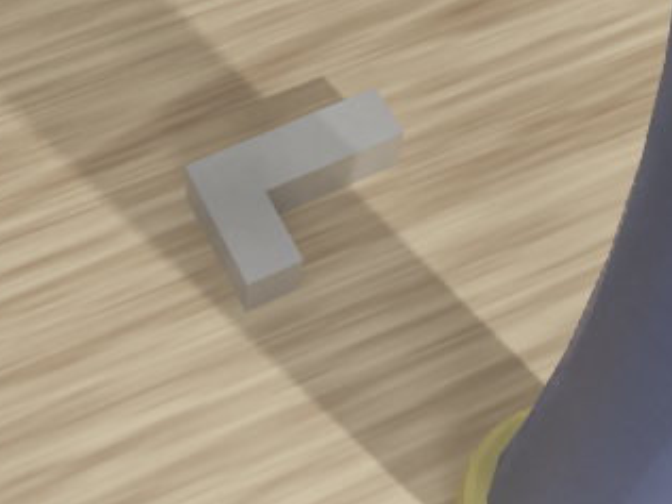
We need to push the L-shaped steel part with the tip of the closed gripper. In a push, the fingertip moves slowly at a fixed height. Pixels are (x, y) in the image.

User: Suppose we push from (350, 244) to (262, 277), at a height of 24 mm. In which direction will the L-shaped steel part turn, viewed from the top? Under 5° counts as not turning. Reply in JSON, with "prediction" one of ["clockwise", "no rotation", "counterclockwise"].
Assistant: {"prediction": "clockwise"}
